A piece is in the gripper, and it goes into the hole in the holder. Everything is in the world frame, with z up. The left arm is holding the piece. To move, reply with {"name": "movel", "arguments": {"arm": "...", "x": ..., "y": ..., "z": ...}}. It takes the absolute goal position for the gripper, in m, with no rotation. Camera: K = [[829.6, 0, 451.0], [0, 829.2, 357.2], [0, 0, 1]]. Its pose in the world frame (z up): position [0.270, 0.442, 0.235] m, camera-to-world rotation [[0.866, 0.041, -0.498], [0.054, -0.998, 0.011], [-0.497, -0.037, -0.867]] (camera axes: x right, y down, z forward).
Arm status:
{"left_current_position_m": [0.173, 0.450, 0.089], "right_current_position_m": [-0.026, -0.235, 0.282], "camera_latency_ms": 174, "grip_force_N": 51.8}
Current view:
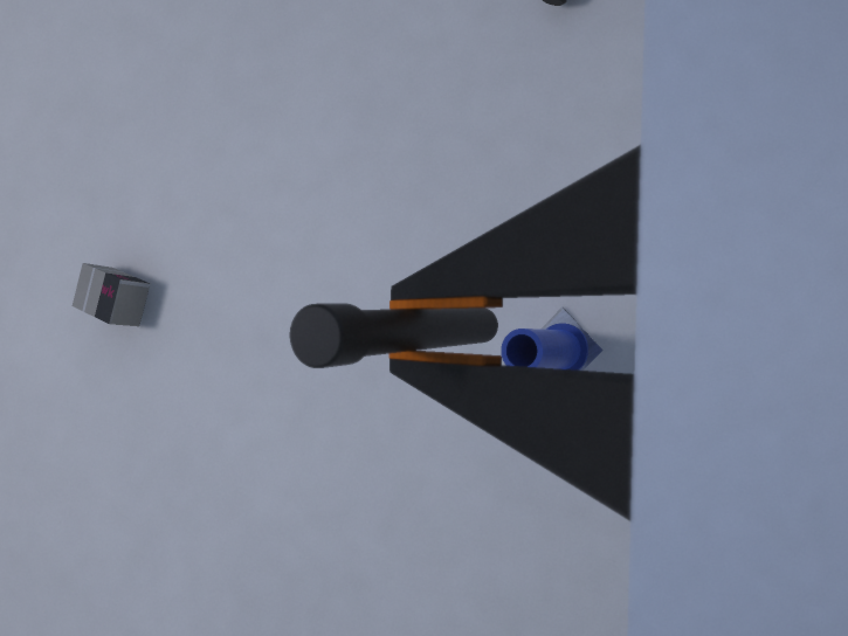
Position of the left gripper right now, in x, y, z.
[0.173, 0.450, 0.089]
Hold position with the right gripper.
{"name": "movel", "arguments": {"arm": "right", "x": -0.026, "y": -0.235, "z": 0.282}}
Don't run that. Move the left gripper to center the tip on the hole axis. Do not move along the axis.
{"name": "movel", "arguments": {"arm": "left", "x": 0.175, "y": 0.444, "z": 0.089}}
